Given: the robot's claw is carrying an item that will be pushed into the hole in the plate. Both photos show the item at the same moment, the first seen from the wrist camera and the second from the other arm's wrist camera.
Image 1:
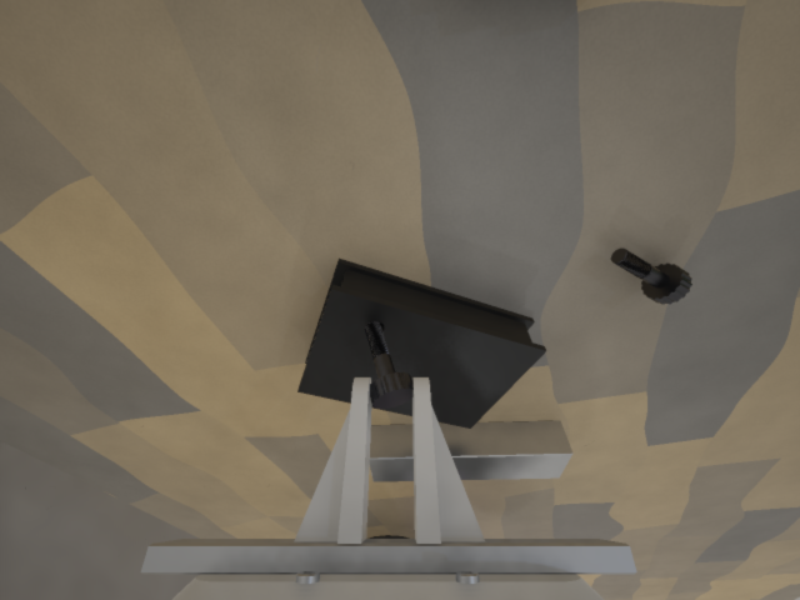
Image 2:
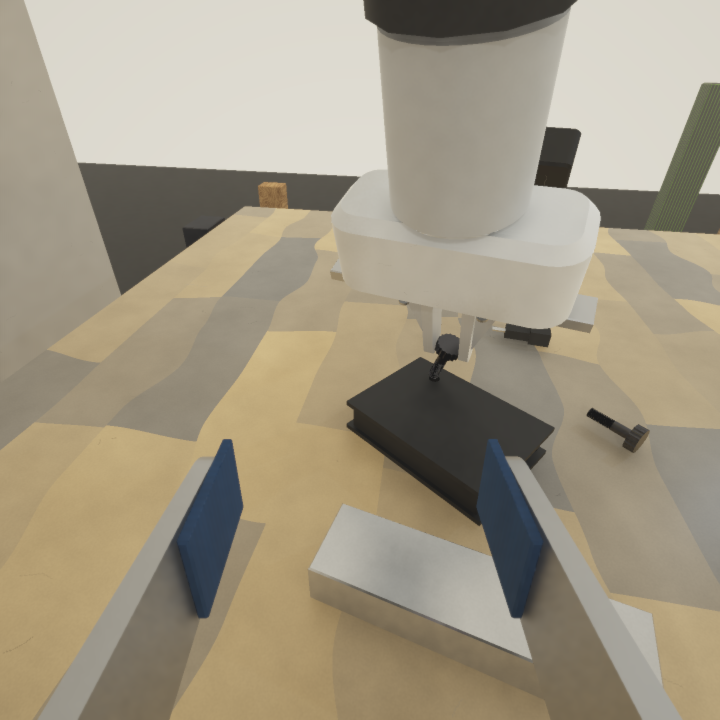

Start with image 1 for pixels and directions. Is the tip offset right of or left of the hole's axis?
Left
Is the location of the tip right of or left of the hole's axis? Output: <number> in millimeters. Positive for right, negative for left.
-1.5
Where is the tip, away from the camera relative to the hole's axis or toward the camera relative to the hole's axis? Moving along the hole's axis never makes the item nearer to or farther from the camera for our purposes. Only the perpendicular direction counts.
Toward
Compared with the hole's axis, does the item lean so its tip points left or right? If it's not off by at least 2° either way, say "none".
Left
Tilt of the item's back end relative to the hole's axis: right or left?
Right
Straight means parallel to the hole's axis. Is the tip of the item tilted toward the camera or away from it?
toward
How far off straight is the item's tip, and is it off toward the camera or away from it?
11.1°, toward the camera
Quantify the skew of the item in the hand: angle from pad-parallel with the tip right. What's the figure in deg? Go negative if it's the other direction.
-17.0
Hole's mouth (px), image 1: (376, 327)
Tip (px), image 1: (372, 325)
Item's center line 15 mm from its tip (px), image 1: (383, 362)
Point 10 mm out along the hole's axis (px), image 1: (374, 348)
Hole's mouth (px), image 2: (434, 378)
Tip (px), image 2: (433, 374)
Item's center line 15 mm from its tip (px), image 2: (442, 359)
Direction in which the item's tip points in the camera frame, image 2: [-0.19, 0.59, 0.79]
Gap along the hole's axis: 1.1 mm
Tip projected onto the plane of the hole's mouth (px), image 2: (433, 376)
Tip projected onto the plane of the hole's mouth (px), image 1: (372, 323)
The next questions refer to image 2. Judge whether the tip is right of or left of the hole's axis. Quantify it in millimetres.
0.9 mm left
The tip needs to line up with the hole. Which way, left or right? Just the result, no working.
Right
